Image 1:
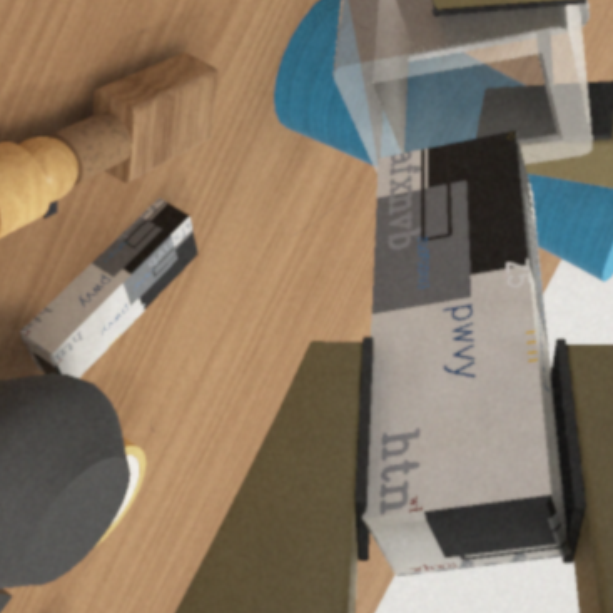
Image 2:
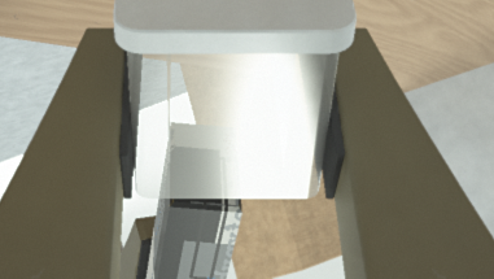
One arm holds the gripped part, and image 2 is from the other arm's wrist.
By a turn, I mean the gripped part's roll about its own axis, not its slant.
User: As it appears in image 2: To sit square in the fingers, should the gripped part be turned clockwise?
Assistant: no
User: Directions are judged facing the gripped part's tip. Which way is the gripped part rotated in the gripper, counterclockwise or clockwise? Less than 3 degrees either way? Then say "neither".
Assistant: clockwise
